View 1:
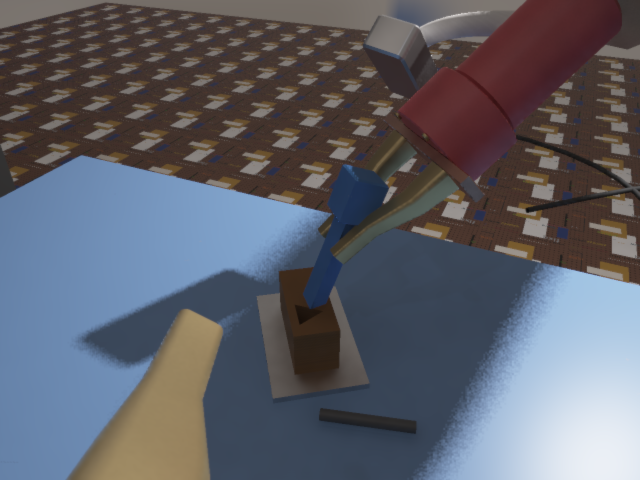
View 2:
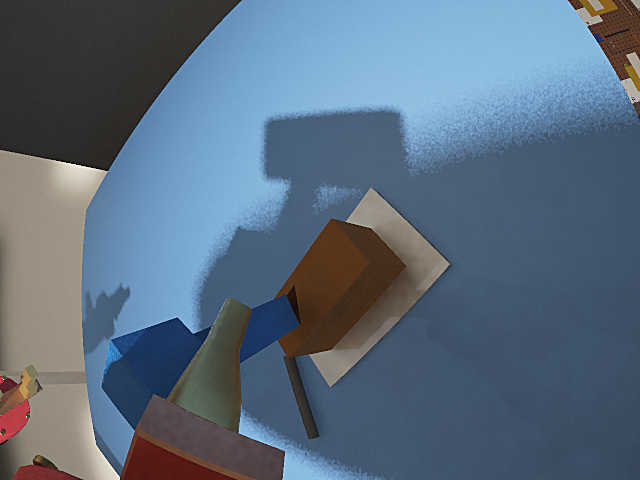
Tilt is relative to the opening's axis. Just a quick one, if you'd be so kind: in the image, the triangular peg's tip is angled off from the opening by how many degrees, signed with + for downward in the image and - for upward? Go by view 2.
-14°
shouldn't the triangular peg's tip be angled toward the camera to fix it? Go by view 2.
yes
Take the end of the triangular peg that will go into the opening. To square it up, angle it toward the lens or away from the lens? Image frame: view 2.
Toward the lens
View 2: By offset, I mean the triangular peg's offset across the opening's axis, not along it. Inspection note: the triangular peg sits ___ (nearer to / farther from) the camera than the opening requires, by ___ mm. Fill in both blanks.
Nearer to, 4 mm
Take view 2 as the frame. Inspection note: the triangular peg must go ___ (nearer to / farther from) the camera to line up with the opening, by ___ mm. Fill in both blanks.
Farther from, 4 mm
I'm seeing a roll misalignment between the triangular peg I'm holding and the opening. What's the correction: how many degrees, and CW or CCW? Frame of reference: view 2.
6° CW
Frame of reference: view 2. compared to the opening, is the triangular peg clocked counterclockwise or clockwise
counterclockwise
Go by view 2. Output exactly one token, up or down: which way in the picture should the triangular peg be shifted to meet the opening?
up
